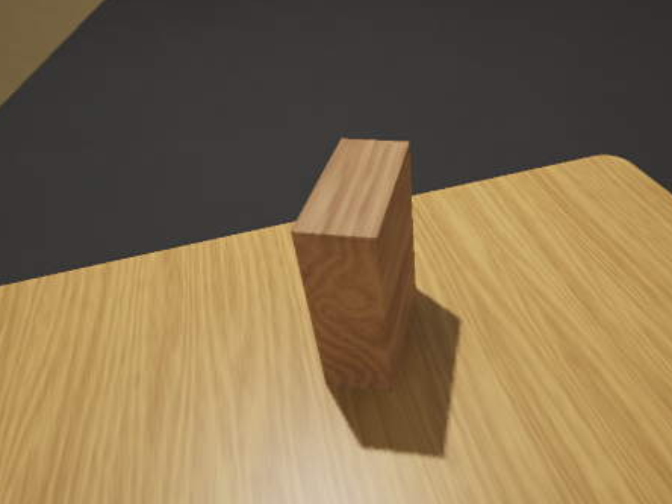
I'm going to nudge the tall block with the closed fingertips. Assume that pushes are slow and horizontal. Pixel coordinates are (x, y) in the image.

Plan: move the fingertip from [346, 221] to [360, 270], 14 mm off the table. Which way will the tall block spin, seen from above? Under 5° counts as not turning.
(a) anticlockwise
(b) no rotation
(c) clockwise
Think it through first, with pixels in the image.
In the image, it goes mostly down.
The center of mass is at [366, 265]. Projected to the push's height, it's at [371, 306].
The push's line passes through the center of mass.
Pushing down, through the center of mass, slides it with almost no turn.
Answer: b
